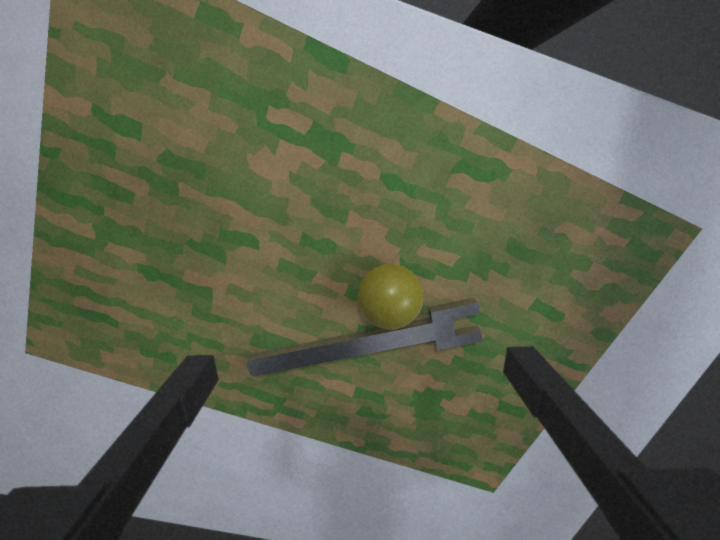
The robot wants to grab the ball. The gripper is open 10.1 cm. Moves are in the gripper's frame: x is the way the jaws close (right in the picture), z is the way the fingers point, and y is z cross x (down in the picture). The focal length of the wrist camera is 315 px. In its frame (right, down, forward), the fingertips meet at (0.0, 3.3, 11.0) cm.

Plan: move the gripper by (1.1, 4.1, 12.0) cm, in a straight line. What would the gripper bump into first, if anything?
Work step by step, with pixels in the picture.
Path of the gripper's tip: (360, 363) to (374, 309)
Height above the table: 14.9 cm to 2.9 cm
Nothing is in the way.
Answer: Nothing

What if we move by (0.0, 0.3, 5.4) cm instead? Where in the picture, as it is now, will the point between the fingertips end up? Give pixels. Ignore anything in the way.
(359, 303)
